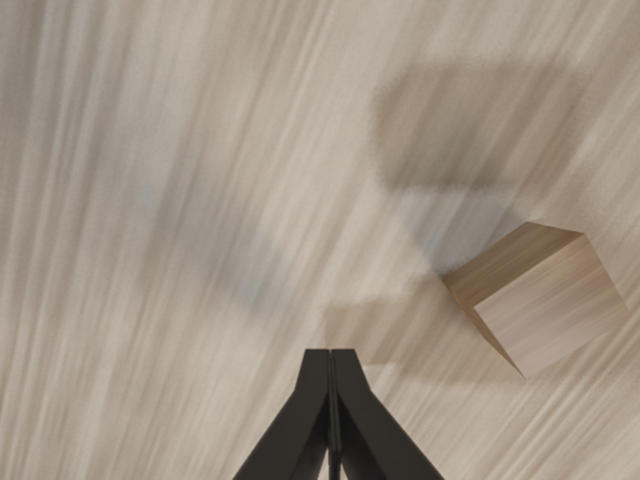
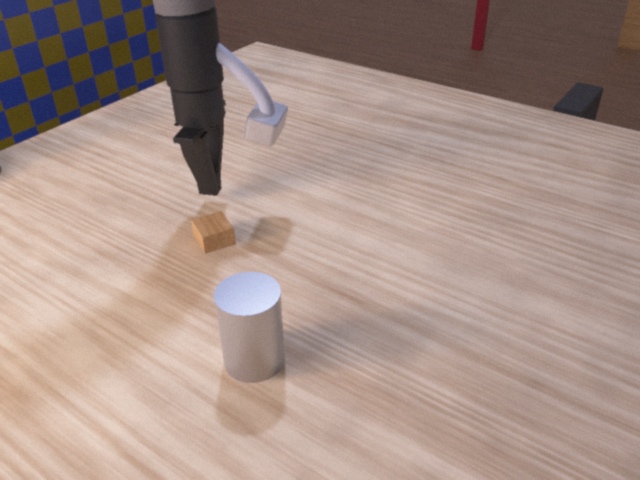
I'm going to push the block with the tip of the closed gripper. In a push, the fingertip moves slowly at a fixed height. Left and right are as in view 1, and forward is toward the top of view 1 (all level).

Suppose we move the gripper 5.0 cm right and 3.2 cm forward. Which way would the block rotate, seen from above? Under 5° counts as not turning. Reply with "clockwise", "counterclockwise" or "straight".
clockwise

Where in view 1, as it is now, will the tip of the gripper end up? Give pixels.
[501, 280]

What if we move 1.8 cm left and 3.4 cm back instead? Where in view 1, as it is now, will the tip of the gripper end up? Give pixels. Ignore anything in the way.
[278, 455]

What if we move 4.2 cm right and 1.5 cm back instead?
[454, 412]

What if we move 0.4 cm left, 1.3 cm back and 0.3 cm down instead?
[317, 401]
